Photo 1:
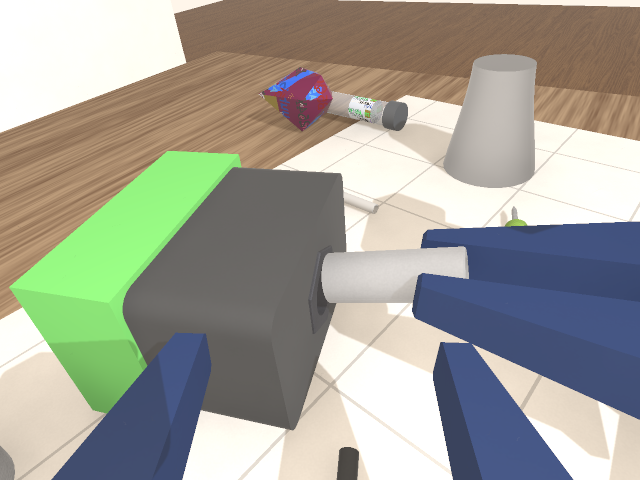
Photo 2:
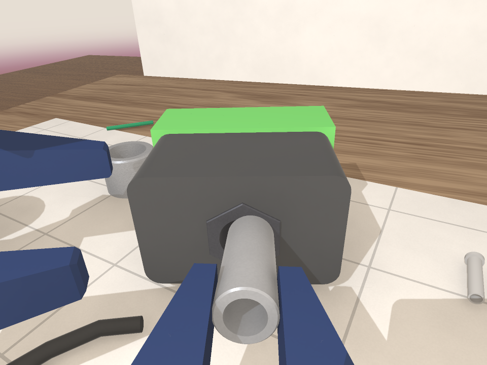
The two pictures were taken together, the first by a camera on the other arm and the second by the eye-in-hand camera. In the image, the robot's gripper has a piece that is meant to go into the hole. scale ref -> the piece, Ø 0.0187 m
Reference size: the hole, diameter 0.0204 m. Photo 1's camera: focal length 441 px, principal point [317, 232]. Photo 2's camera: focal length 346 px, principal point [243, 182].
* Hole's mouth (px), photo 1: [324, 288]
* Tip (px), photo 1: [330, 277]
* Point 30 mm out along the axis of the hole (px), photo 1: [405, 298]
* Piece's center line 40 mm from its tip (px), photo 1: [441, 275]
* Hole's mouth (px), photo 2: [243, 239]
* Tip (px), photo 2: [250, 236]
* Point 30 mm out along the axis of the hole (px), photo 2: [240, 295]
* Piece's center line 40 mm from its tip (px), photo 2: [246, 298]
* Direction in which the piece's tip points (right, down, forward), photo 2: [0.05, -0.30, 0.95]
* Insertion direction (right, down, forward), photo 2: [0.04, -0.48, 0.88]
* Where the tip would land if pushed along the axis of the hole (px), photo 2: [250, 233]
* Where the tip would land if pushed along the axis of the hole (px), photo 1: [325, 277]

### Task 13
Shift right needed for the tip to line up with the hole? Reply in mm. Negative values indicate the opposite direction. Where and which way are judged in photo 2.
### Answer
-3

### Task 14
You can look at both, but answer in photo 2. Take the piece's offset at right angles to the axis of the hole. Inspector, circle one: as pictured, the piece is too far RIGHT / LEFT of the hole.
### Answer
Right

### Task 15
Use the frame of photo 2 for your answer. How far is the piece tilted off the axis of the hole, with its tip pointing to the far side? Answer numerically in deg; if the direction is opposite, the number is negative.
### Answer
11.1

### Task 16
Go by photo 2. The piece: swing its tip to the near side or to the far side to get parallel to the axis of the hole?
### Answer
Near side

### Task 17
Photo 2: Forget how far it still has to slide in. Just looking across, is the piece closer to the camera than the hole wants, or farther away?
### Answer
closer

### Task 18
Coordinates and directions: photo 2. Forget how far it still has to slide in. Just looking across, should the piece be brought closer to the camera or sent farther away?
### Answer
farther away

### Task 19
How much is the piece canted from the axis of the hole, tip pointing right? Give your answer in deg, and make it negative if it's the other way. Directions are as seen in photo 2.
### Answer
1.1

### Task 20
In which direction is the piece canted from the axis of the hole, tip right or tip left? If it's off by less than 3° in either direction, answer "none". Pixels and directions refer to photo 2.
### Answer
none
